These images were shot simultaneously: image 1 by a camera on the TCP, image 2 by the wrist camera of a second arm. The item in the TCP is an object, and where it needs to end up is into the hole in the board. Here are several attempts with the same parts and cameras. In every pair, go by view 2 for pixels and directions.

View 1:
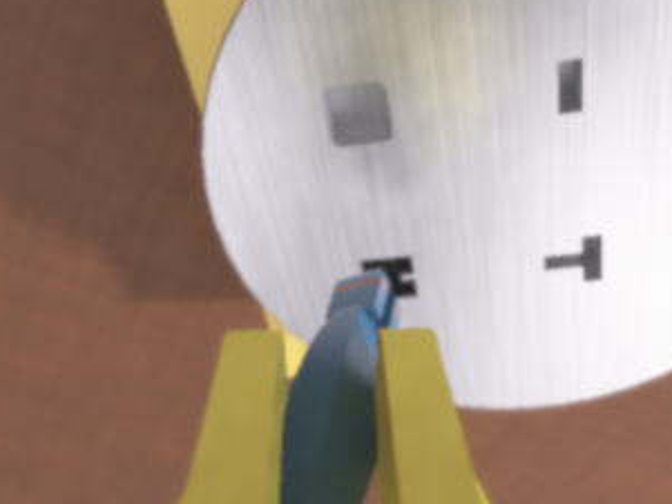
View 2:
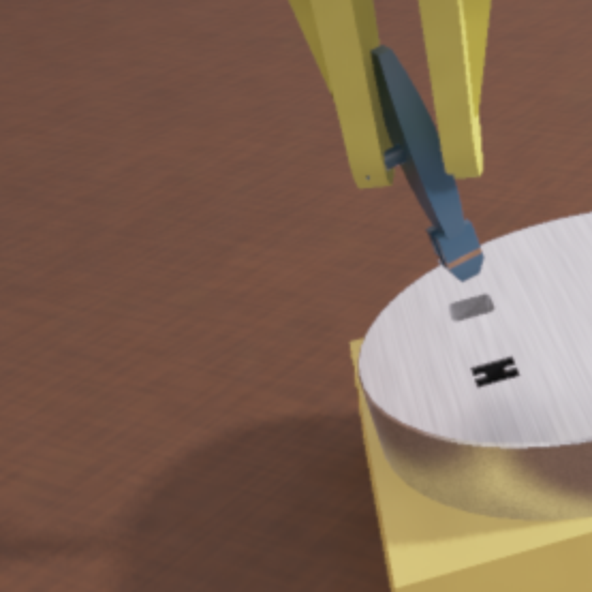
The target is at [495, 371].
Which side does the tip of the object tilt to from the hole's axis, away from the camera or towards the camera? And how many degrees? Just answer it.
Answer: 0°
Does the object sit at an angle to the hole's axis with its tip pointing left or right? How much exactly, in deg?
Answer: 6° right
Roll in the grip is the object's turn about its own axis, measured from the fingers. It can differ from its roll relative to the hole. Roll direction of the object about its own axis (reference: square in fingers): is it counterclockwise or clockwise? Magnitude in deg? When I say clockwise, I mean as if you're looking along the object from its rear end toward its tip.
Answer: 24° counterclockwise

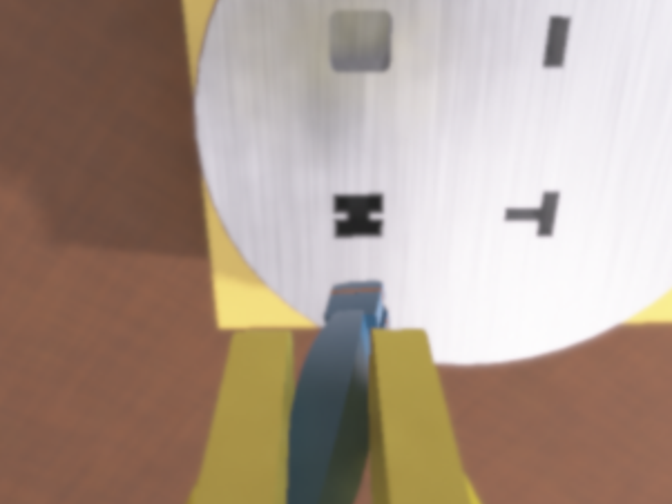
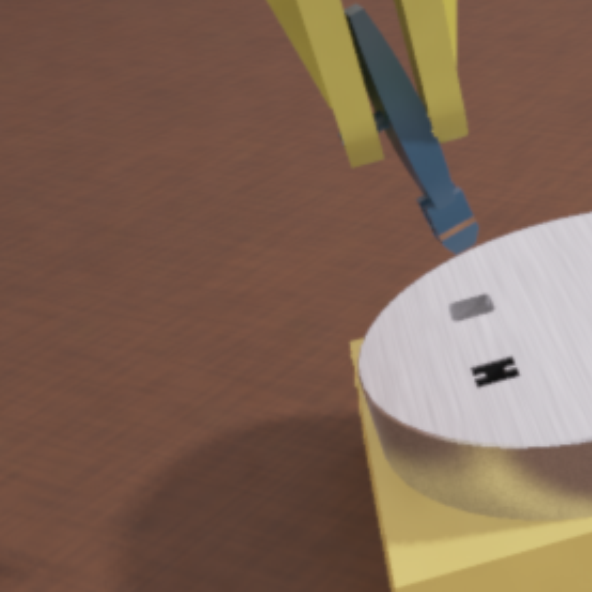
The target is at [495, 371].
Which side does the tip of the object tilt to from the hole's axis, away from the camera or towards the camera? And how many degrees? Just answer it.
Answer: 1° away
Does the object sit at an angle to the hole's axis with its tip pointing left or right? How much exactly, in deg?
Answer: 10° right
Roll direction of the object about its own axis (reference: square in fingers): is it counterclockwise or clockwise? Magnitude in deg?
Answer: 10° counterclockwise

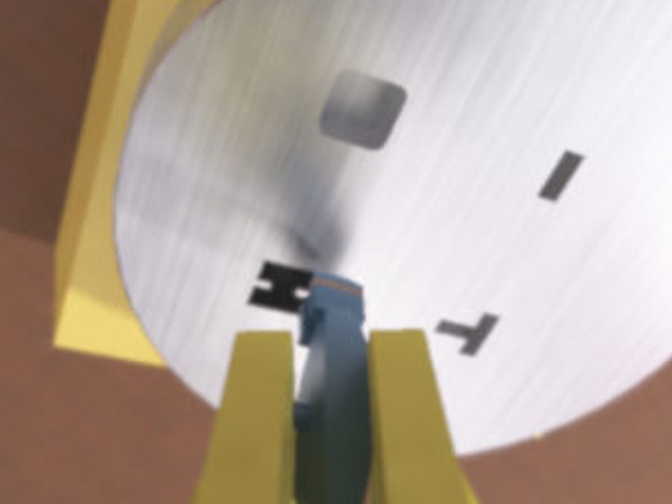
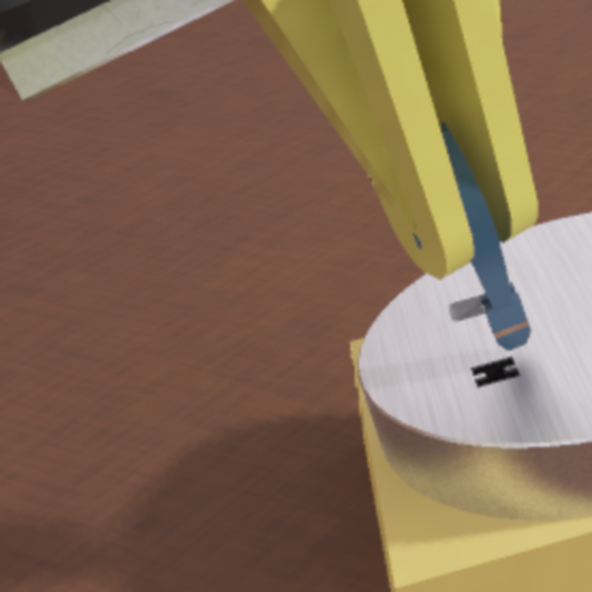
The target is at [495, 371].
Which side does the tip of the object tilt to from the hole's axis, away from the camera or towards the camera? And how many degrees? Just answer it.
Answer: 0°
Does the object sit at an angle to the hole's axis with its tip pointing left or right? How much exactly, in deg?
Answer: 5° right
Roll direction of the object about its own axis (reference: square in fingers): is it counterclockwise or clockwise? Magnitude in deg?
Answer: 20° clockwise
